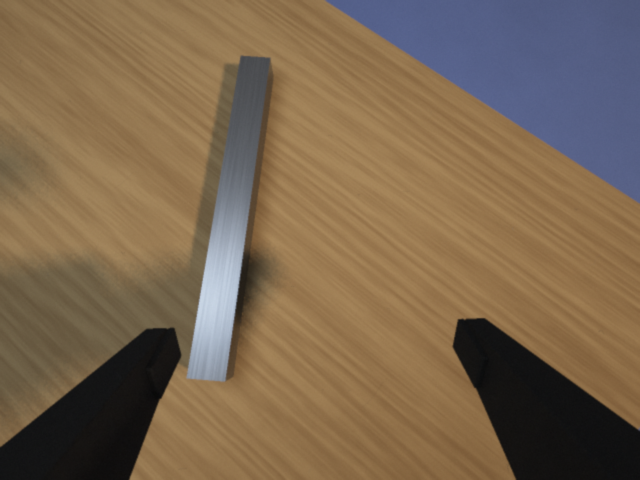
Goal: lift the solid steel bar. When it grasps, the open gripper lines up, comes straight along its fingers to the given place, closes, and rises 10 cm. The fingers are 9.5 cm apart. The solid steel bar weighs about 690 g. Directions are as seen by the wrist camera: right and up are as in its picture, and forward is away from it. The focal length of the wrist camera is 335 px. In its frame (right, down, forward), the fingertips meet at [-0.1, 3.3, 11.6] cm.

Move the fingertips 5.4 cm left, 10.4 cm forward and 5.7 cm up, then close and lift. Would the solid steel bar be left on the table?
No.

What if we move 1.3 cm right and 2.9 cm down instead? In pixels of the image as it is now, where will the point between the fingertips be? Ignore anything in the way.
[354, 420]

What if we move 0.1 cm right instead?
[319, 336]
